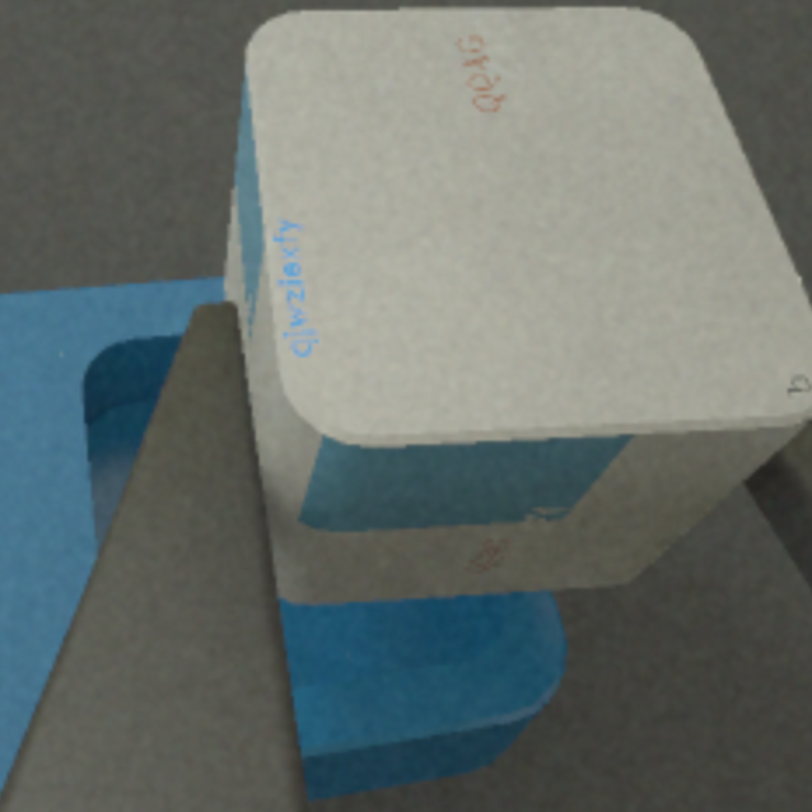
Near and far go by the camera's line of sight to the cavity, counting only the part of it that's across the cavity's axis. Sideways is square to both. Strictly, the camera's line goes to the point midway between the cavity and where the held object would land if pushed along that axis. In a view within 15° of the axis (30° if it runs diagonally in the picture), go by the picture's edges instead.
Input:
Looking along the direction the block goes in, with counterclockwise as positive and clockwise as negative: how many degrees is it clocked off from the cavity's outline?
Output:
-5.3°

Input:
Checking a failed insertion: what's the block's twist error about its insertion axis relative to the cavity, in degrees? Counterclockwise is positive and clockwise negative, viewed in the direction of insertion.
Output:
-5.3°

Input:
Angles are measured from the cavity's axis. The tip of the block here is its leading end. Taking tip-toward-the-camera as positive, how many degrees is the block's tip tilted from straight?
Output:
-7.5 degrees

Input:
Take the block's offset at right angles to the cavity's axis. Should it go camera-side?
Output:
Yes.

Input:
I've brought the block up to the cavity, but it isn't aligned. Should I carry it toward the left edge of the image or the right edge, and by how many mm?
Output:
The left edge, 13.3 mm

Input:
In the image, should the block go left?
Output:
Yes

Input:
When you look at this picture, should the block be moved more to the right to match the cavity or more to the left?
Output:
left
